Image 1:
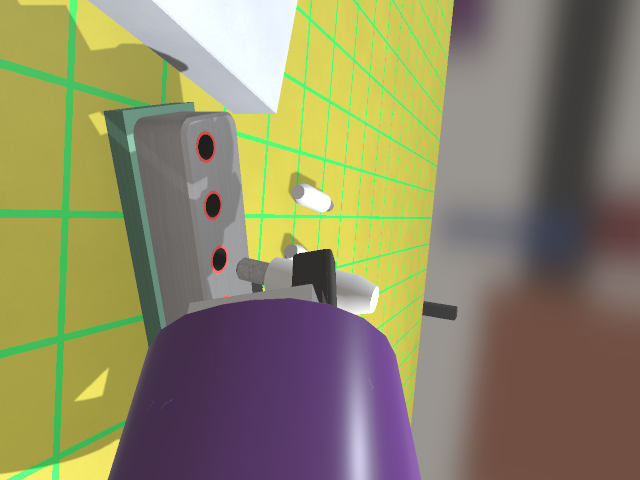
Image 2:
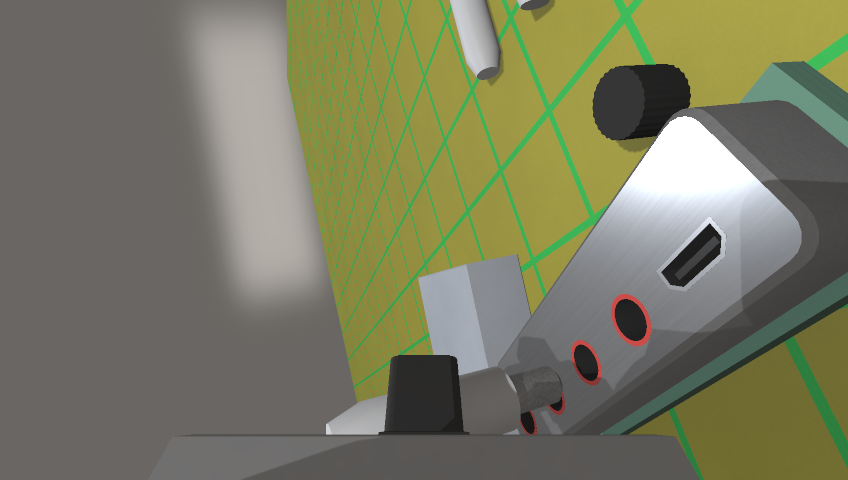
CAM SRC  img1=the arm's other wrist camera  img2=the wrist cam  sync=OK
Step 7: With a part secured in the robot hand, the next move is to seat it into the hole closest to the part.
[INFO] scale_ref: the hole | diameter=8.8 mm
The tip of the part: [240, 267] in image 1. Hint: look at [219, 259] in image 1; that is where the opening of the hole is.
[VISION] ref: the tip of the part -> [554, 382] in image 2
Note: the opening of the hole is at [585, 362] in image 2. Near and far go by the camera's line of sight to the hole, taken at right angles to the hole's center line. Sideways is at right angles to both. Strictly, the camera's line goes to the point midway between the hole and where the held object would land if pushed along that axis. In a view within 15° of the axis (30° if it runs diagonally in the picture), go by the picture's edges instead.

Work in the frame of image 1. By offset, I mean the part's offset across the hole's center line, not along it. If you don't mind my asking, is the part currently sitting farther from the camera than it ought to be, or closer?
closer
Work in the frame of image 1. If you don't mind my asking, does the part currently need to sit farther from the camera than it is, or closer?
farther
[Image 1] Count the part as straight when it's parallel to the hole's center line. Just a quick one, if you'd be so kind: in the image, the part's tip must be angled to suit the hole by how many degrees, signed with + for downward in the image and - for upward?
+4.0°
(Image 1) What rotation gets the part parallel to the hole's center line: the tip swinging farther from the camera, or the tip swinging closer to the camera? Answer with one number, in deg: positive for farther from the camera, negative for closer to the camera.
+1.6
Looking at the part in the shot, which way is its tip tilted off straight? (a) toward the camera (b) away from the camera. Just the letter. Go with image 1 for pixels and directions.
a
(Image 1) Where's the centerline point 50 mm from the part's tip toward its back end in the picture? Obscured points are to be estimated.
[370, 298]
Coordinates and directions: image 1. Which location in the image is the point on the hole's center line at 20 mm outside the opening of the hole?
[265, 266]
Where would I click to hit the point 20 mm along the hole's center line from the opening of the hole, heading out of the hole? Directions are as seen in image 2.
[513, 384]
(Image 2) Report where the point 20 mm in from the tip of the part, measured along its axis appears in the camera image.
[478, 405]
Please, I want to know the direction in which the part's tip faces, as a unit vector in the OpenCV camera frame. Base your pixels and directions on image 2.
[0.91, -0.12, 0.39]
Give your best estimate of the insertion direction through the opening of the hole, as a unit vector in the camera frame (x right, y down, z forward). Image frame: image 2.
[0.93, -0.16, 0.33]
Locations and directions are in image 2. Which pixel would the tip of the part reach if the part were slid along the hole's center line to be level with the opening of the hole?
[593, 370]
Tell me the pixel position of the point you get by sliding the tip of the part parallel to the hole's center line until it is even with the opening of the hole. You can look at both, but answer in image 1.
[215, 264]
